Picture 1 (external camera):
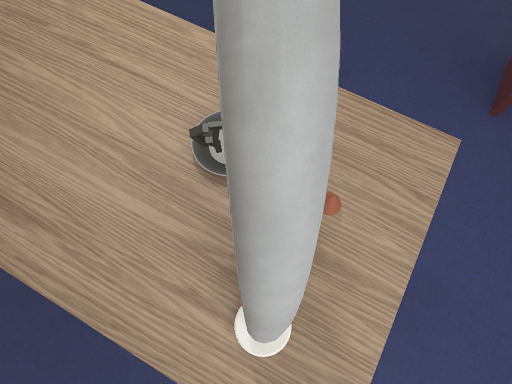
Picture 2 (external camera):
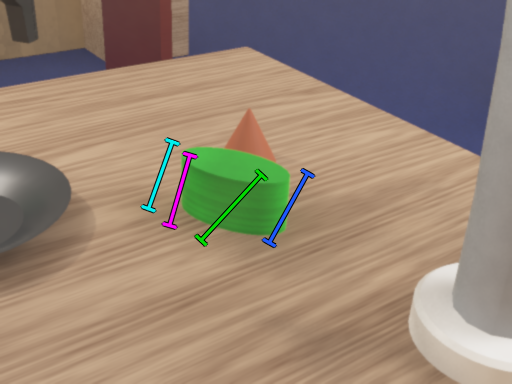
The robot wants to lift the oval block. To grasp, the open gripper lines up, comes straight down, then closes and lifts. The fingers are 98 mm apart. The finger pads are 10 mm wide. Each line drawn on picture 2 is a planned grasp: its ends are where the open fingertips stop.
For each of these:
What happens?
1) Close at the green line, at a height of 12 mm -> It's held firmly, and lifts cleanly.
